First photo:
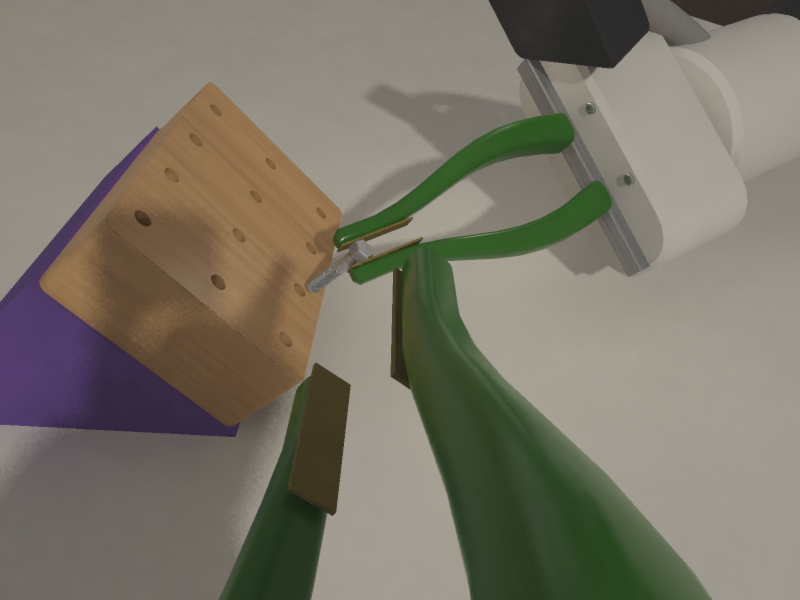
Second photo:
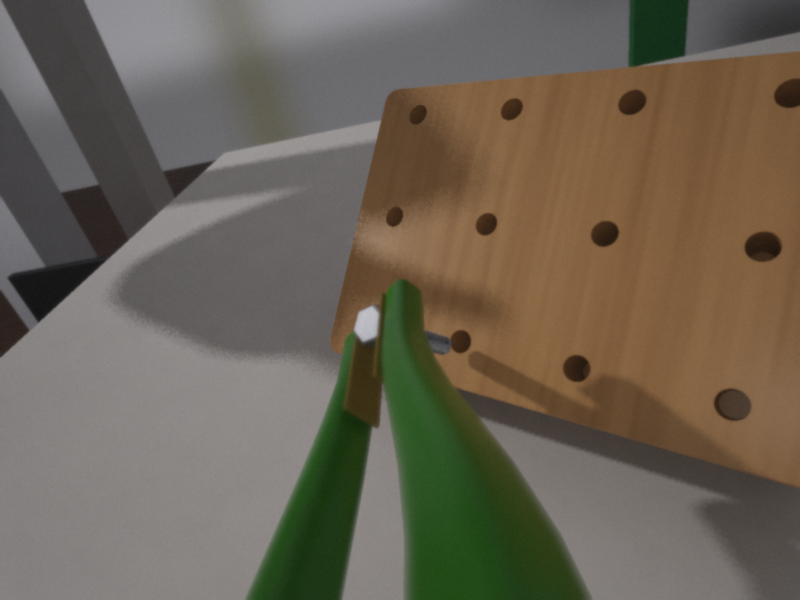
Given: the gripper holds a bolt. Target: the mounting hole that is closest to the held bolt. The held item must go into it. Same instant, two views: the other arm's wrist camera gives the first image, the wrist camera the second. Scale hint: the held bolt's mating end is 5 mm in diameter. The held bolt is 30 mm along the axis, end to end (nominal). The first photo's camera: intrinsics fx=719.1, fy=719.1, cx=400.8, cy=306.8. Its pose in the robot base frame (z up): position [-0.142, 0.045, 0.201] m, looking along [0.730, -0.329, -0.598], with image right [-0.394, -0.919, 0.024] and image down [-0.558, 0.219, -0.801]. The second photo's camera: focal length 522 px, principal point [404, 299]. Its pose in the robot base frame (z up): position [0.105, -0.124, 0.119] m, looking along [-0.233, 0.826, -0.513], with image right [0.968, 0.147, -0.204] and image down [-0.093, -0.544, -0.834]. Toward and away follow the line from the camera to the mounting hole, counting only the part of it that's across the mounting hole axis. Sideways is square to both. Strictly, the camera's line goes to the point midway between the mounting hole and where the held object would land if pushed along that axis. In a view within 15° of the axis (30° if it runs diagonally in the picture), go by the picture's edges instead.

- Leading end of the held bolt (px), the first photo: [312, 288]
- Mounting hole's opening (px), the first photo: [299, 289]
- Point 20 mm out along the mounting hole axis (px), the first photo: [335, 263]
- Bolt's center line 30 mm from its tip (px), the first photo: [365, 248]
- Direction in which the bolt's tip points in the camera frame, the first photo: [-0.72, 0.49, 0.50]
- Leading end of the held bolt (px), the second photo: [443, 345]
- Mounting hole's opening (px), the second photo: [460, 341]
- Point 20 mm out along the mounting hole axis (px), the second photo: [420, 333]
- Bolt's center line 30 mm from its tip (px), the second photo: [368, 324]
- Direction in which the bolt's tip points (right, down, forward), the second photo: [0.60, 0.22, 0.77]
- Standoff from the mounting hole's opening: 5.4 mm
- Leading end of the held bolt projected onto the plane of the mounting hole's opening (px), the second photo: [453, 347]
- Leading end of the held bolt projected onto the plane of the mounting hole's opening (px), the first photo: [302, 295]

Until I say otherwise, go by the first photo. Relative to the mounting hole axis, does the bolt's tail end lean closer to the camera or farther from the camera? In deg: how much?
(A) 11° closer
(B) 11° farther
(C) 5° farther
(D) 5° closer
D

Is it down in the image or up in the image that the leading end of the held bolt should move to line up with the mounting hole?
Up
